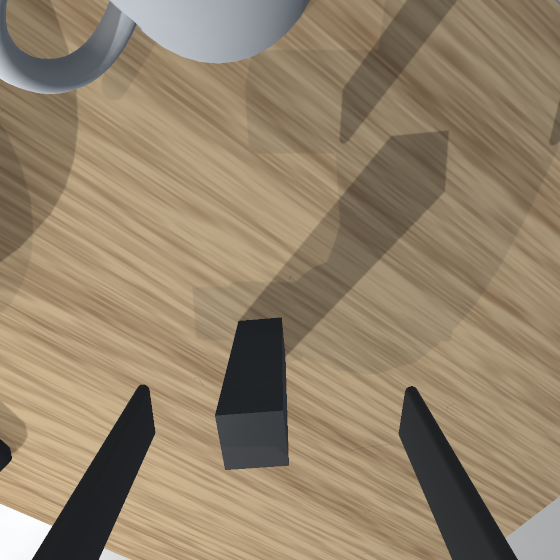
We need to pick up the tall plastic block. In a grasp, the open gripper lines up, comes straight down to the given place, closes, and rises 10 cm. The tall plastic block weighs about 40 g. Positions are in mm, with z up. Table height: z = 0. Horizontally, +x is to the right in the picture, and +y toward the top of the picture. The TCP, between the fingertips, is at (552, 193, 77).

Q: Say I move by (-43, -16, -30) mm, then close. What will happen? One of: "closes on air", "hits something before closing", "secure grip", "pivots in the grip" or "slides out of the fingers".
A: hits something before closing
